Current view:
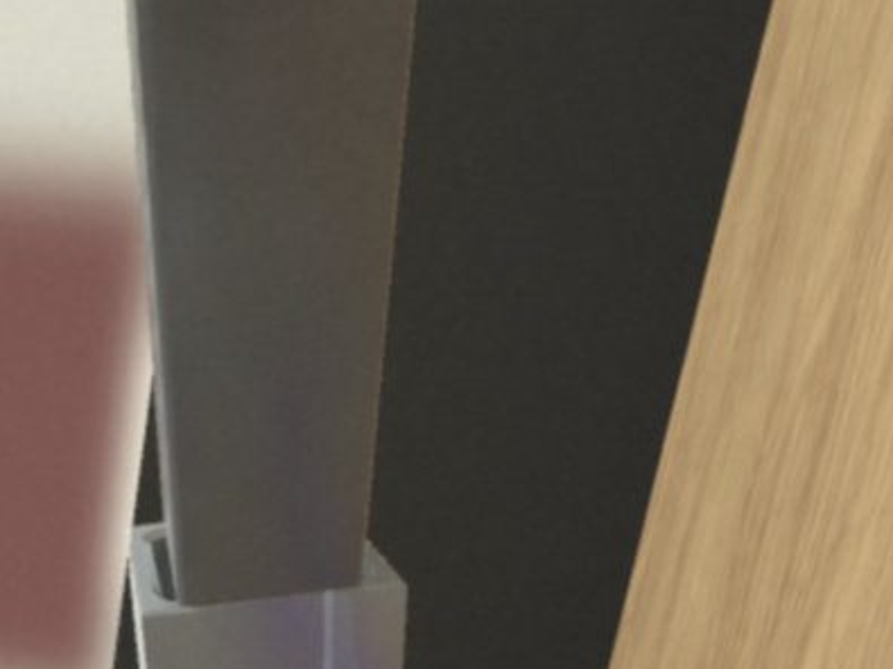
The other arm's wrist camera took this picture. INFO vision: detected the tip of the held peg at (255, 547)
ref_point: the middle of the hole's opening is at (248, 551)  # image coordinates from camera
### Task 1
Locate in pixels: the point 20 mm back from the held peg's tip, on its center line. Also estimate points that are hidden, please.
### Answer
(255, 372)
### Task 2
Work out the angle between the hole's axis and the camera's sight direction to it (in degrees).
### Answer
68
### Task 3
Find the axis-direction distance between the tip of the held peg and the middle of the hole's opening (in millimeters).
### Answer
2.0
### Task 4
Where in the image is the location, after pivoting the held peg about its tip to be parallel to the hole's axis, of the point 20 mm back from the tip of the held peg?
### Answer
(249, 361)
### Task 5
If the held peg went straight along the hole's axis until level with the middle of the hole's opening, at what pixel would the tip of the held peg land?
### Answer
(256, 564)
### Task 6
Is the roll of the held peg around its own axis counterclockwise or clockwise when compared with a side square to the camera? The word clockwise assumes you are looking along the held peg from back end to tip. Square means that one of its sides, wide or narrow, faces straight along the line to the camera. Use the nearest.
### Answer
counterclockwise
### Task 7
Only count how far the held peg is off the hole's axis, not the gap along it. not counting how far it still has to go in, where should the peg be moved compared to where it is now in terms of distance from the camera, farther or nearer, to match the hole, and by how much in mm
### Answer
farther, 4.0 mm
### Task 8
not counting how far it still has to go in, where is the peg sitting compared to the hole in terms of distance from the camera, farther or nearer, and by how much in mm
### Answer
nearer, 4.0 mm
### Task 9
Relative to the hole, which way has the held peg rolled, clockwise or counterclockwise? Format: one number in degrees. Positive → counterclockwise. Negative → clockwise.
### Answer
-2
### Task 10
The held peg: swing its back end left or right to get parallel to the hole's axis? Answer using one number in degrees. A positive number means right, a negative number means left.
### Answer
-1
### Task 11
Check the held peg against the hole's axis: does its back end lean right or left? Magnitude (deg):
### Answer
1° right
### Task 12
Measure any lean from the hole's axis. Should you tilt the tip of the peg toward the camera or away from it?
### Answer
toward
